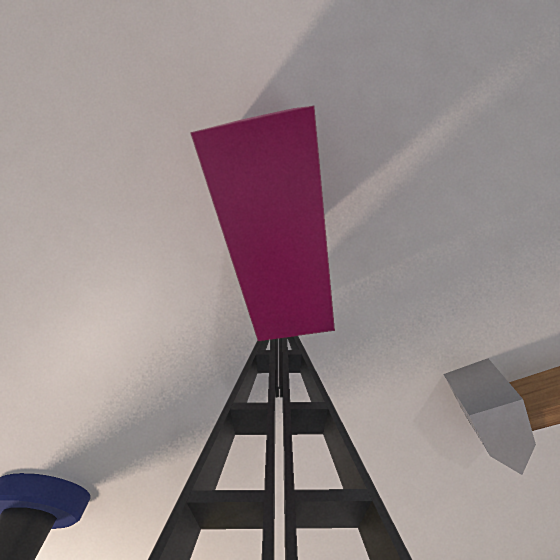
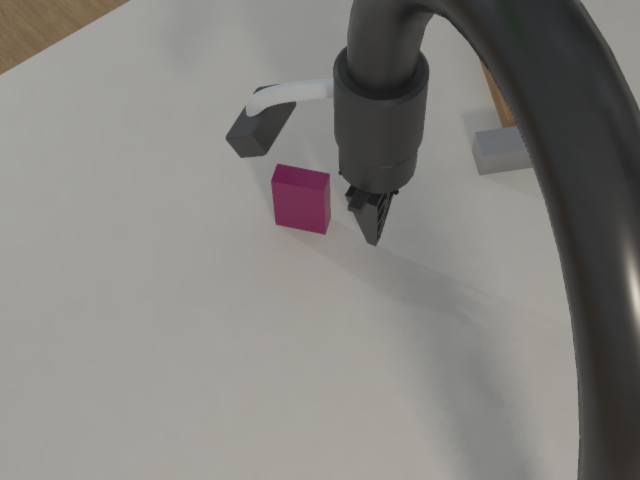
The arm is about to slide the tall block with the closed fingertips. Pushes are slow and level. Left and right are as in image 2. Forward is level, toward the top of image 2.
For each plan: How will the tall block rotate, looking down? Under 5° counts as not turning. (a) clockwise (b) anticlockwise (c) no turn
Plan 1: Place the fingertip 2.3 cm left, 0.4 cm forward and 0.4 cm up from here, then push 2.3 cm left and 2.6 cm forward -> b
